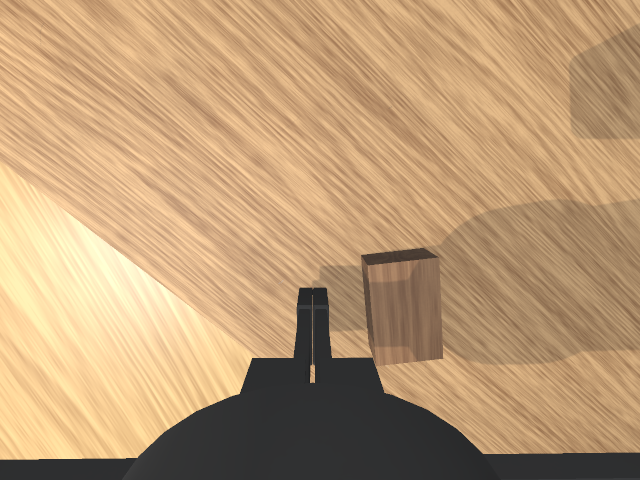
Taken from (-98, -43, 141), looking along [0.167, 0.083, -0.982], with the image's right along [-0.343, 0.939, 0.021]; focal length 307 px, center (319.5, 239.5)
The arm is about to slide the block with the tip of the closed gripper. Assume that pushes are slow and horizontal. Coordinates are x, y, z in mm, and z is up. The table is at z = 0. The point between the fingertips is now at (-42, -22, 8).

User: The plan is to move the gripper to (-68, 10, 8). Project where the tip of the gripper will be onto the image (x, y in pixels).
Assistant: (399, 285)

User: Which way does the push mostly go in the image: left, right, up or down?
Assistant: right

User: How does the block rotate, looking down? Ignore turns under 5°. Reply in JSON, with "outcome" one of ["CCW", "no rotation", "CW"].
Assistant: {"outcome": "CW"}

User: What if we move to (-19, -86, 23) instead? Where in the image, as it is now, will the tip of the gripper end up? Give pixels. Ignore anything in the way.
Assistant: (148, 329)
